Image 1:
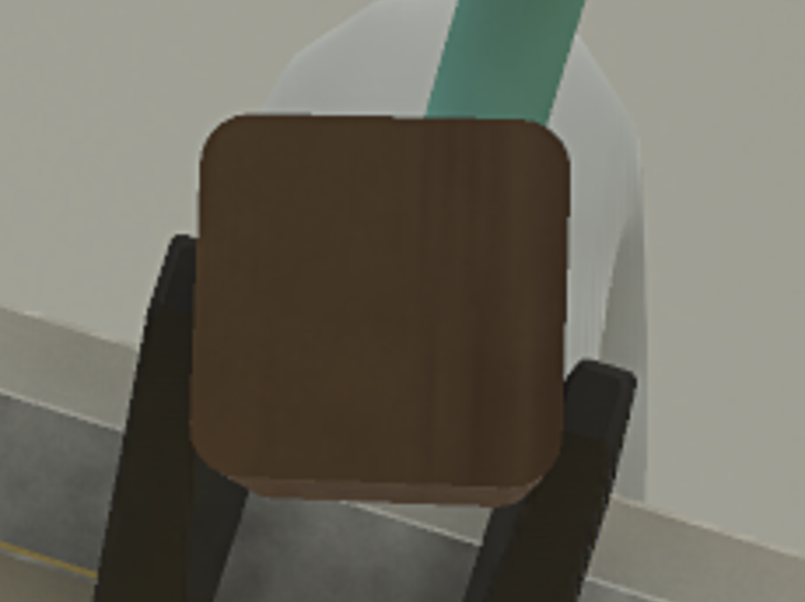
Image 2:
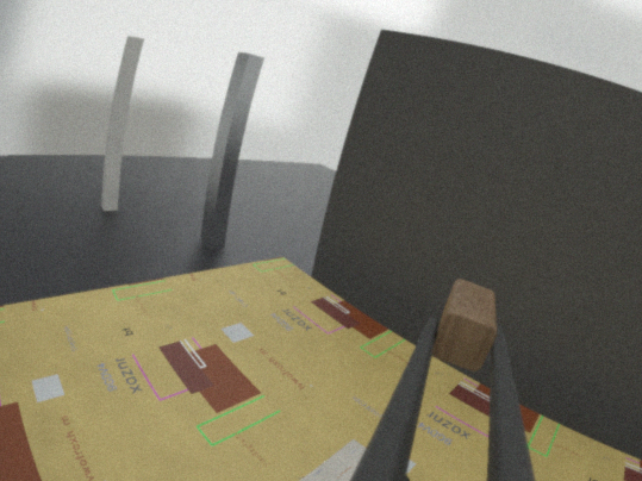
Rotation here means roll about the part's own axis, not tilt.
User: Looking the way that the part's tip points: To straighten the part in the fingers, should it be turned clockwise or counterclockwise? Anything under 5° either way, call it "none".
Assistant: Counterclockwise
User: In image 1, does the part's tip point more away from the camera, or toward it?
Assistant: Toward
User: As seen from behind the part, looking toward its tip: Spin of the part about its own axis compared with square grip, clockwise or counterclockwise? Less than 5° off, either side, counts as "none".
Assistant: Clockwise
